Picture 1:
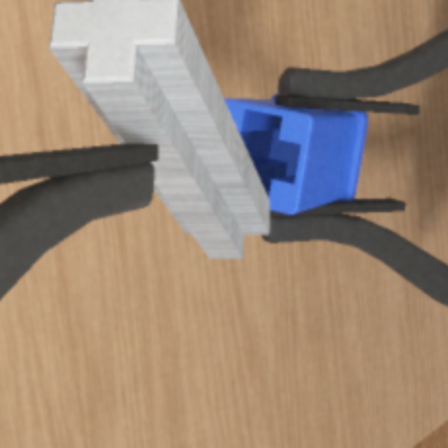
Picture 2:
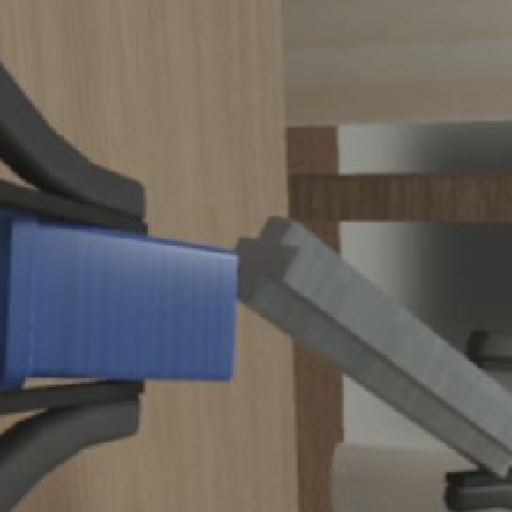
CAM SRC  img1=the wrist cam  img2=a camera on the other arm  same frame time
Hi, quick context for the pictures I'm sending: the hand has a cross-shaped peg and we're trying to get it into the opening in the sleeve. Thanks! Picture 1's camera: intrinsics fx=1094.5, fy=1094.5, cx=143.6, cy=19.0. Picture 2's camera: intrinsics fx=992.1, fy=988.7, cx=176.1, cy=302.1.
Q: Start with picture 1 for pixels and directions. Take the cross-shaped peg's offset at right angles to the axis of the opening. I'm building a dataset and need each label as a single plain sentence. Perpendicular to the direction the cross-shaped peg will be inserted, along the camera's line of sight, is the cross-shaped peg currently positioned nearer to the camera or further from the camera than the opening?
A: It is positioned further from the camera.
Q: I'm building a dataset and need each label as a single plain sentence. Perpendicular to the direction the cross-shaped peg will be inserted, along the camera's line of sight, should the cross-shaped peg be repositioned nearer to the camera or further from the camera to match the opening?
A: It should be repositioned nearer to the camera.
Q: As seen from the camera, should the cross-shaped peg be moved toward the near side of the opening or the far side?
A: near
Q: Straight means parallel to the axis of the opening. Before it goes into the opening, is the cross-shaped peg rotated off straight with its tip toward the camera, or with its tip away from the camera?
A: It's rotated with its tip away from the camera.
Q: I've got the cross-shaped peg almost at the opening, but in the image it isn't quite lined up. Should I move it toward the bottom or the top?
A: top
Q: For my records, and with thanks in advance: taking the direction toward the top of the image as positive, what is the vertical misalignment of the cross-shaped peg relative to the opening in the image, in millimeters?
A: -10.0 mm
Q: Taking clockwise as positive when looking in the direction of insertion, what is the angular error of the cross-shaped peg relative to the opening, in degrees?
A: -13.7°
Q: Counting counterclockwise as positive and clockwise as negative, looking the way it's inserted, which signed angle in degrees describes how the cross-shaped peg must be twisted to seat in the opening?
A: -13.7°
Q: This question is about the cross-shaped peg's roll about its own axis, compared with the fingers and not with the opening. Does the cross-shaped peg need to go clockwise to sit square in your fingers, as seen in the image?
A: Yes
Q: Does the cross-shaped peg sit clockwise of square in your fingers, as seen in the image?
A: No
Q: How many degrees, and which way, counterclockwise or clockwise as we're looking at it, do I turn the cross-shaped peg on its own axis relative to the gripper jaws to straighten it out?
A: 3.5 degrees clockwise
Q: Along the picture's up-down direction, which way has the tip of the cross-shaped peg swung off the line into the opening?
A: Downward
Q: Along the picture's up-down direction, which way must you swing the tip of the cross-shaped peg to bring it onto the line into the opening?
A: Upward
